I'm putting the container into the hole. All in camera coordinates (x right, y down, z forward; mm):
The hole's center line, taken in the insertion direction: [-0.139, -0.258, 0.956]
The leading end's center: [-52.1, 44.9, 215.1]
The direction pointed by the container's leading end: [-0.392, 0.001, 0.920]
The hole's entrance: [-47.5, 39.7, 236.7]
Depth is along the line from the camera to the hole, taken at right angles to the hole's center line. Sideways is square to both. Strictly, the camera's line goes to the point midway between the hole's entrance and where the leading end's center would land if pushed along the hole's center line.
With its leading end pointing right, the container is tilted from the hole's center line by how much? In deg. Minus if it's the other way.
-12
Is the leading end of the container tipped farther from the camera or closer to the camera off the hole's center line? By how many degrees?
Farther, 17°
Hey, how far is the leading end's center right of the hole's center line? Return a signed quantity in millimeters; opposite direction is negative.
-8
